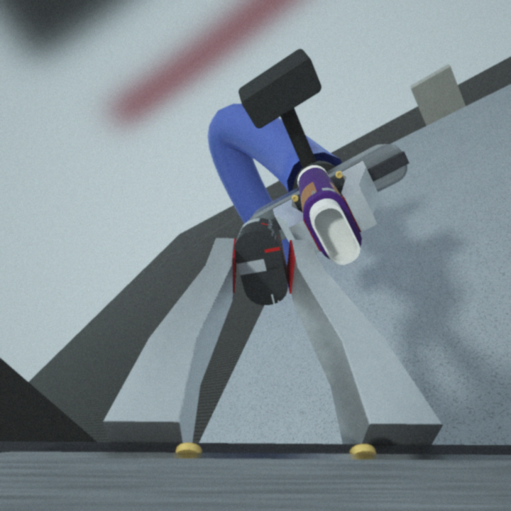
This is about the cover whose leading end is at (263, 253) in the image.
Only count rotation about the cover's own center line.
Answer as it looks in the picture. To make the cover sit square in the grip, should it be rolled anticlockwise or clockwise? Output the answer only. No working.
Clockwise
